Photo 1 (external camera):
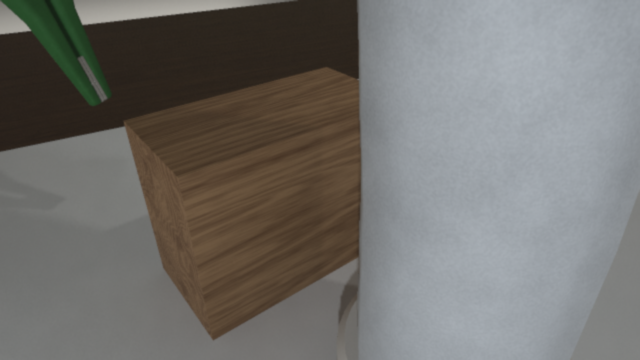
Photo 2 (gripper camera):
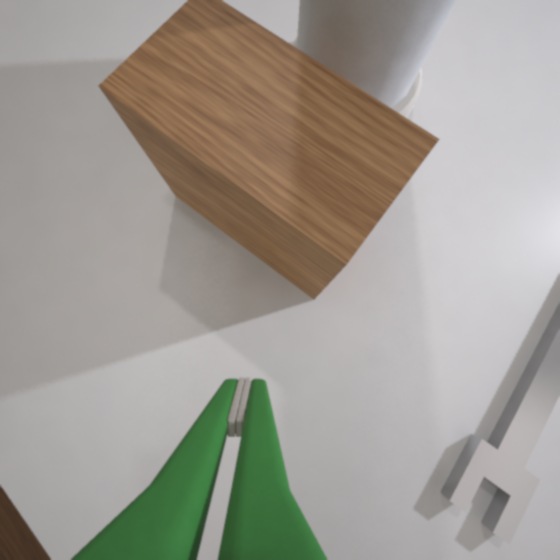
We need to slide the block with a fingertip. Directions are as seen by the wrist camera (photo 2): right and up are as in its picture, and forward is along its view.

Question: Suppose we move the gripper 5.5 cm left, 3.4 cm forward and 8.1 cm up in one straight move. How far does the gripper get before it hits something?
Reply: All the way

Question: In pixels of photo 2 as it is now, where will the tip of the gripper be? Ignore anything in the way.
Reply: (128, 172)

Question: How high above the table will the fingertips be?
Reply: 6.0 cm

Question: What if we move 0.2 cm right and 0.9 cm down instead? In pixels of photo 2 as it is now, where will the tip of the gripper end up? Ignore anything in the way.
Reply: (250, 410)

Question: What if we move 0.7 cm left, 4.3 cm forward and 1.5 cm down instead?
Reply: (240, 385)
